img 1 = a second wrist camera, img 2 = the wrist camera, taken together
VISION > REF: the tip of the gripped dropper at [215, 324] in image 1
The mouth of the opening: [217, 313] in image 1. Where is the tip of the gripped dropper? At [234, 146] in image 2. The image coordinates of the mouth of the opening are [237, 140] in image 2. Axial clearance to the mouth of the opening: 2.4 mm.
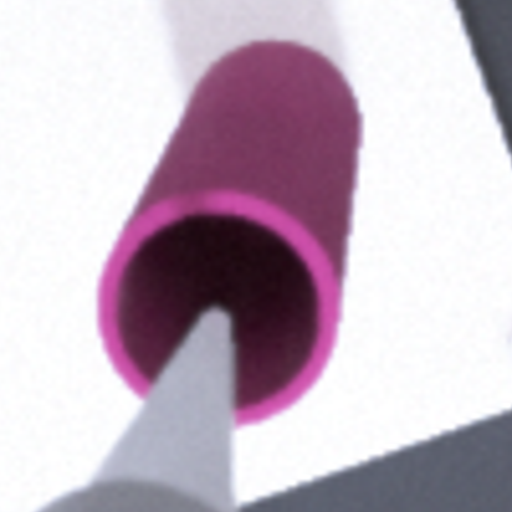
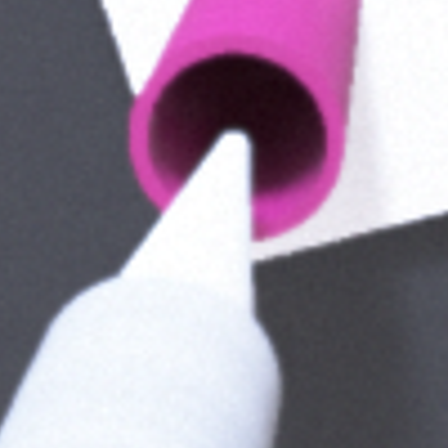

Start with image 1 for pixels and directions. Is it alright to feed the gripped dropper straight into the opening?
Yes. It's lined up and straight, so guide it straight in.
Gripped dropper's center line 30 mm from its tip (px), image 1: [174, 461]
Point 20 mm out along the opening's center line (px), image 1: [192, 394]
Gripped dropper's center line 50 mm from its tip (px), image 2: [164, 369]
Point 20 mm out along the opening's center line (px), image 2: [215, 212]
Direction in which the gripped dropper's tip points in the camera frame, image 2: [0.00, -0.37, 0.93]
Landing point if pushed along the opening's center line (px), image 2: [237, 138]
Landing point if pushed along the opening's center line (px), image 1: [218, 315]
